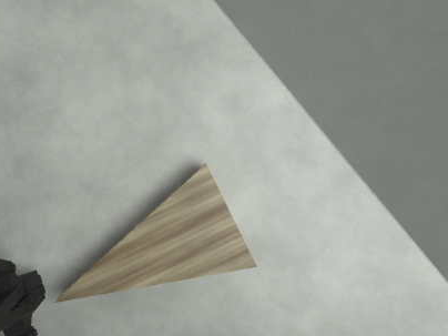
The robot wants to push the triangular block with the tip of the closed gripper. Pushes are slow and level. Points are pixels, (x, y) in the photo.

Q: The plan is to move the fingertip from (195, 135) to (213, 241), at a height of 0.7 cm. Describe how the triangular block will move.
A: It slides, and turns clockwise by about 45° (seen from above).
